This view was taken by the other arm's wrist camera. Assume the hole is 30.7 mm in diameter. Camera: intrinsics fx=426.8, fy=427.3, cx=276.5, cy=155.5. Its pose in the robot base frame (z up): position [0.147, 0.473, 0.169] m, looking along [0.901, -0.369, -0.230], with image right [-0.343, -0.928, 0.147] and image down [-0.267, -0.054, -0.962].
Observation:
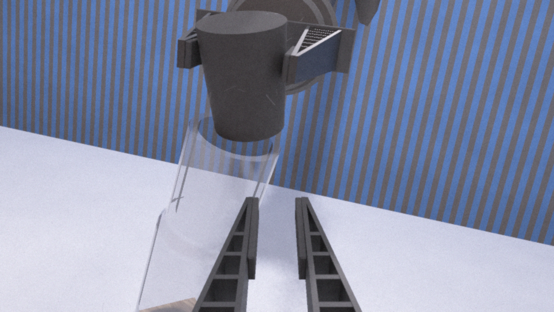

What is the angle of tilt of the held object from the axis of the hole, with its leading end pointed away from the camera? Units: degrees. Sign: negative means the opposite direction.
+5
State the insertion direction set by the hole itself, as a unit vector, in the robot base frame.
[0.29, 0.08, -0.95]
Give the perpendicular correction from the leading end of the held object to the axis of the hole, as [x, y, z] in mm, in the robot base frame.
[-0.7, 4.4, 0.2]
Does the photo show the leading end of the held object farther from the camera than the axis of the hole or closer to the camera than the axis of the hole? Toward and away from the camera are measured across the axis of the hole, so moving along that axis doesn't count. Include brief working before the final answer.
Leading end at (249, 124), hole at (235, 135)
Gap along the axis ≈ 5.0 mm
Pushed straight in, it lands at (246, 135)
Its miss has a component of 2.3 px farther from the camera
Scale that way ≈ 1.1 px/mm
Offset = 2.3 / 1.1 = 2.1 mm
Answer: Farther
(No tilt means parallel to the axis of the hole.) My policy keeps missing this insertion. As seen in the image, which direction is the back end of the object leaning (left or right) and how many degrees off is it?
Left, 20 degrees
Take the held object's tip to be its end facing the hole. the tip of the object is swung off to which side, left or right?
right
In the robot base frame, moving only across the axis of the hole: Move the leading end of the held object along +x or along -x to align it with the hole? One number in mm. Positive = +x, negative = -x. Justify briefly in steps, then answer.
Move right ≈ -3.9 mm, along [-0.32, -0.93, -0.18]
Move farther from the camera ≈ -2.1 mm, along [0.90, -0.36, 0.24]
x: -3.9 × -0.32 + -2.1 × 0.9 = -0.6 mm
Answer: -0.6
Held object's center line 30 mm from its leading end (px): (243, 49)
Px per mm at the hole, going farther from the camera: 1.1
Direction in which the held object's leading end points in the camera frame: [0.04, 0.85, 0.52]
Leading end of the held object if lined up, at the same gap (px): (239, 123)
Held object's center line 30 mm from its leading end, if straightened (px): (273, 52)
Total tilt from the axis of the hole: 21°
